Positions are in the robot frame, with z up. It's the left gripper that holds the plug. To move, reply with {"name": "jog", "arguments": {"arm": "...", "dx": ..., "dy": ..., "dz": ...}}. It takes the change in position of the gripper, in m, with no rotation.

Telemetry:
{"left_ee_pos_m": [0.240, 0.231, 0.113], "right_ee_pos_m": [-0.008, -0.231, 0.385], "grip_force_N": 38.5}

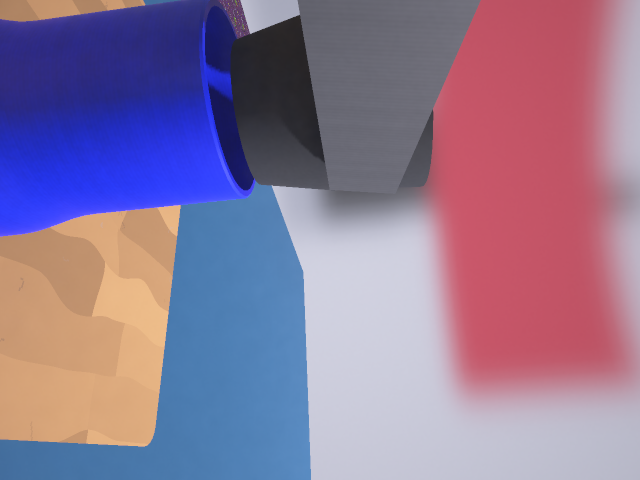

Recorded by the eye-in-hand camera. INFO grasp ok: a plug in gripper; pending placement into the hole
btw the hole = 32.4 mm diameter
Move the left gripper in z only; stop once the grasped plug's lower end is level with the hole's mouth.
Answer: {"name": "jog", "arguments": {"arm": "left", "dx": 0.000, "dy": 0.000, "dz": -0.003}}
